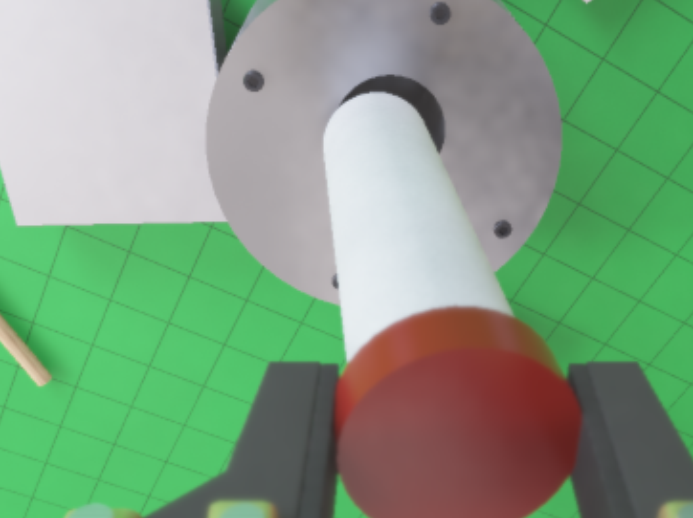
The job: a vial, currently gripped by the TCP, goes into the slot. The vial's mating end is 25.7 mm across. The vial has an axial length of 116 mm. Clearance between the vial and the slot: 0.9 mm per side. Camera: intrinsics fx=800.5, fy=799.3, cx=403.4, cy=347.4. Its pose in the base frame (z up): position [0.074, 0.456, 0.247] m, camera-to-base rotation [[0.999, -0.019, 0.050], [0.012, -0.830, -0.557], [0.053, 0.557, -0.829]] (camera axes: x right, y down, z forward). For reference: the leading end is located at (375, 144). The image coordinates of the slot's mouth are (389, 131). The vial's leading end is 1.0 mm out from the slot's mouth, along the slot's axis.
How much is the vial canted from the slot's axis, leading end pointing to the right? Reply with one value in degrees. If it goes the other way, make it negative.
-4
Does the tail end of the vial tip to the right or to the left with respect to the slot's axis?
right
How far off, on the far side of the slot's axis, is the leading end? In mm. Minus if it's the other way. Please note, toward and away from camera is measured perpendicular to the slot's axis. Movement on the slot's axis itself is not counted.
2.5
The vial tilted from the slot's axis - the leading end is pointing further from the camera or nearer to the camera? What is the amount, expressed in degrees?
1° further
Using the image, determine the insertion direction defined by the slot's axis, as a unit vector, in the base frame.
[0.00, 0.00, -1.00]
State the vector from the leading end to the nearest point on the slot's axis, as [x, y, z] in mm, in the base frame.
[3.4, 2.8, 0.0]
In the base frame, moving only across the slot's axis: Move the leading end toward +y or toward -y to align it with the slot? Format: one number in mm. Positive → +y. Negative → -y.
2.8
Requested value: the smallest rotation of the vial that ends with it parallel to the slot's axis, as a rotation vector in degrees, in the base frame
[1, -4, 0]
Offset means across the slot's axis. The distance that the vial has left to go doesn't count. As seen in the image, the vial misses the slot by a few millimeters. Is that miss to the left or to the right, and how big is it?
To the left, 3.6 mm
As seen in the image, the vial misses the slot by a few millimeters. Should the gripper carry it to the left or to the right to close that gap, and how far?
To the right, 3.6 mm
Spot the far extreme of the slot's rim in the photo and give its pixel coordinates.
(394, 184)
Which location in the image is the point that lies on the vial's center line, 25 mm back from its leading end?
(386, 181)
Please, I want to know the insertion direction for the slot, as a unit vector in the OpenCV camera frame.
[-0.05, -0.56, 0.83]
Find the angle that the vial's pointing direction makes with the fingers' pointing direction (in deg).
7
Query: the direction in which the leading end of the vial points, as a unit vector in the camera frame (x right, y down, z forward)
[-0.12, -0.54, 0.83]
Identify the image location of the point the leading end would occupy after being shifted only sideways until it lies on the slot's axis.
(389, 133)
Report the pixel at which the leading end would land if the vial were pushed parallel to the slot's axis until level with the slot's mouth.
(375, 143)
